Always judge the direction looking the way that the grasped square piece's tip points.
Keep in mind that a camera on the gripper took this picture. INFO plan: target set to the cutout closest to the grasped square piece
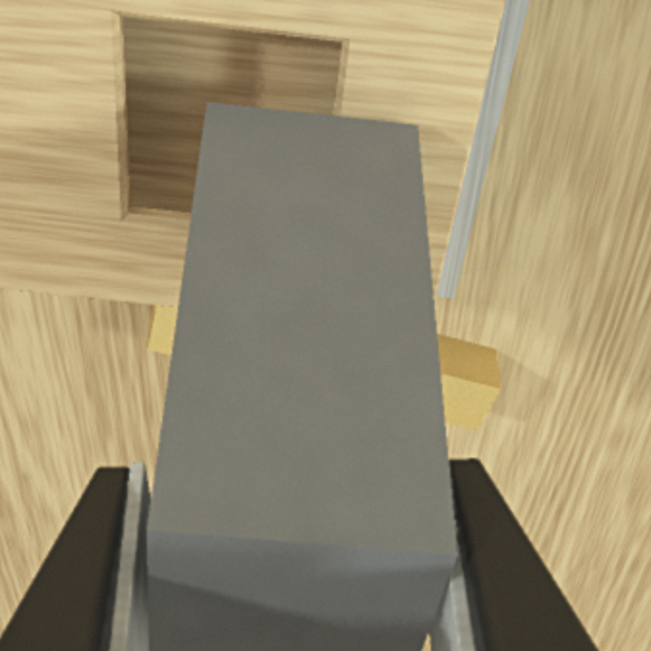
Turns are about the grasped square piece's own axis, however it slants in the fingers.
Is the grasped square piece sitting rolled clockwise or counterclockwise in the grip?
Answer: Clockwise
